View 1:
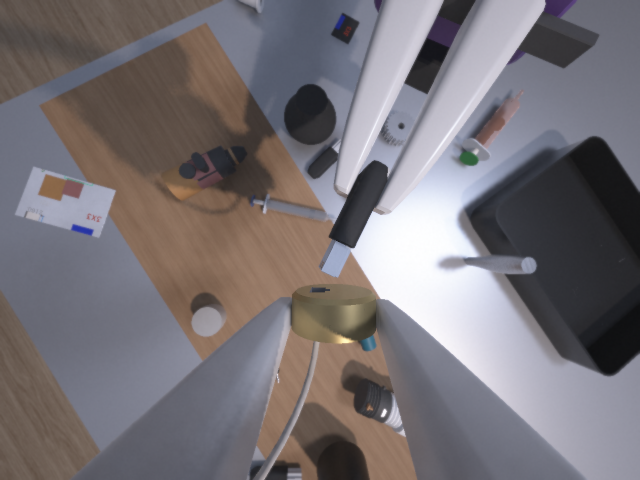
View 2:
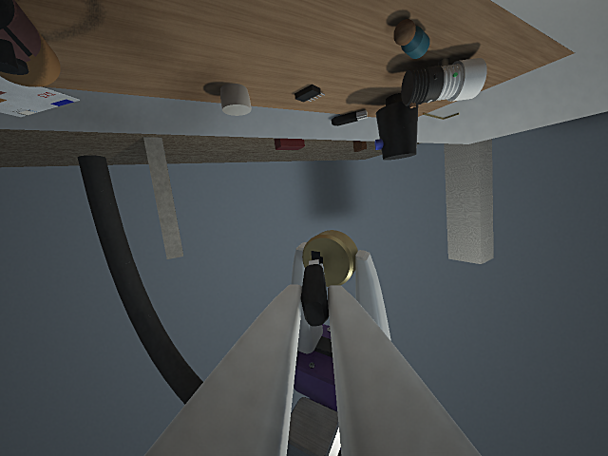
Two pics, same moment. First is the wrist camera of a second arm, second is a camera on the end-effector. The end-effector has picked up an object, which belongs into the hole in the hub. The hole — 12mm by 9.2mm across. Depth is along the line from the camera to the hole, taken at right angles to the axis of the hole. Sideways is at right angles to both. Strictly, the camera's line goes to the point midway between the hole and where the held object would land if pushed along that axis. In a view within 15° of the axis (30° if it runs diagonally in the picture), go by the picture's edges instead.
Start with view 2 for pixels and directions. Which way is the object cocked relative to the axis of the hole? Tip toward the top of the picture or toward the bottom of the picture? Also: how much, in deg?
up, 16°

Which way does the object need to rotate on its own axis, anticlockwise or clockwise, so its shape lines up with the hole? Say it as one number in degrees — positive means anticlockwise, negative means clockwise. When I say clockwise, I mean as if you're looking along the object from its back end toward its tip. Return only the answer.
-11

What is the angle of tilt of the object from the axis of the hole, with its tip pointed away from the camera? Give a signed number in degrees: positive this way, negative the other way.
+20
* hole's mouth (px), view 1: [318, 289]
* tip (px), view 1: [326, 272]
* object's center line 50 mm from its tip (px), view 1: [373, 175]
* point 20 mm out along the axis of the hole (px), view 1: [318, 247]
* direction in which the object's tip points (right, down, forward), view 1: [-0.44, 0.90, -0.02]
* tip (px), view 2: [315, 268]
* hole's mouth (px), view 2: [315, 259]
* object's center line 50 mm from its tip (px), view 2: [314, 308]
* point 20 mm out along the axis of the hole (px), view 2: [302, 269]
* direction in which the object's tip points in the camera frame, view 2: [0.04, -0.19, 0.98]
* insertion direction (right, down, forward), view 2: [0.47, -0.20, 0.86]
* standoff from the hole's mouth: 8.8 mm
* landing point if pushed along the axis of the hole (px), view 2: [320, 263]
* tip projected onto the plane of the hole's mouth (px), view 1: [325, 291]

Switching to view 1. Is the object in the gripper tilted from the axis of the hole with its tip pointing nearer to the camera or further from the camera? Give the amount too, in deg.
nearer, 1°

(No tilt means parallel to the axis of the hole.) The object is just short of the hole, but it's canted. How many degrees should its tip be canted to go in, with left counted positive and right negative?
-26°

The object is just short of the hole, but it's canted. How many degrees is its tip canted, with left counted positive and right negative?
+26°
